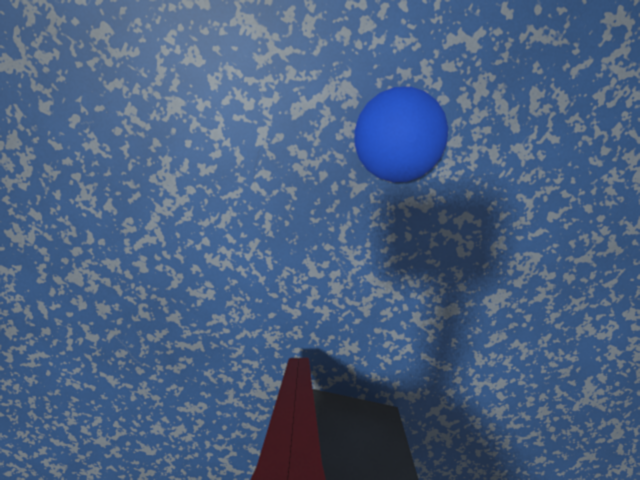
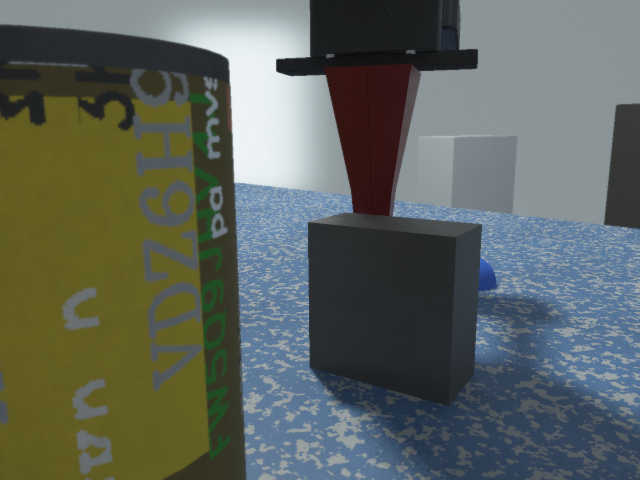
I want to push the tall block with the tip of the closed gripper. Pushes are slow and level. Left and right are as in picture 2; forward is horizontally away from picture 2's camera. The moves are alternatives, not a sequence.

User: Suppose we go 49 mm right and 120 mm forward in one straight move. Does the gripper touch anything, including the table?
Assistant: No

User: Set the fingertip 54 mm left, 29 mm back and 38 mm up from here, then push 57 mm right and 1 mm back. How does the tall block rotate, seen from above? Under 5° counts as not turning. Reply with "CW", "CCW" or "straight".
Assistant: CW

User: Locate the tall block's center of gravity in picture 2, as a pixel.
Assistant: [391, 299]
